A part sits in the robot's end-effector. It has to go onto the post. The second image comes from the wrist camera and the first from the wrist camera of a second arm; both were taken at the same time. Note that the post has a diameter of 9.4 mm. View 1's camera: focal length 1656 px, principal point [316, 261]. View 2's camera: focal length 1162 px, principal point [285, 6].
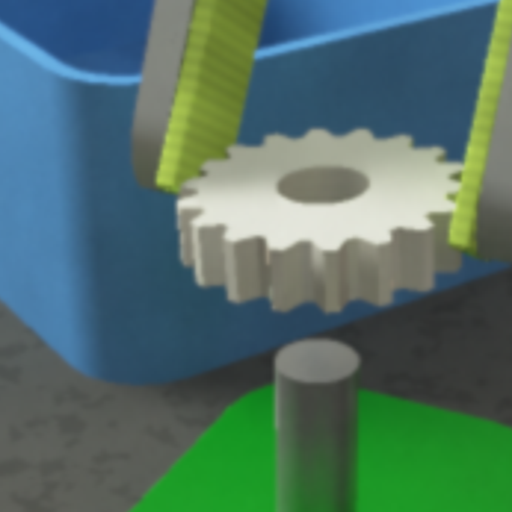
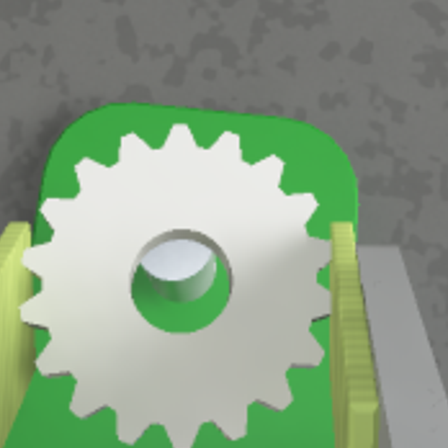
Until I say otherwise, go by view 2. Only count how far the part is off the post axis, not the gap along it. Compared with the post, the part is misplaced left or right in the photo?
Right
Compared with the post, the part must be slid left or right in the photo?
Left
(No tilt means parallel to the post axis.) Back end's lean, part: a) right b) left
a
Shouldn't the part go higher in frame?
Yes
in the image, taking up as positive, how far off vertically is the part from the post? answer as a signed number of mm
-7 mm
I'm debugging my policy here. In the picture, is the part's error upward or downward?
Downward
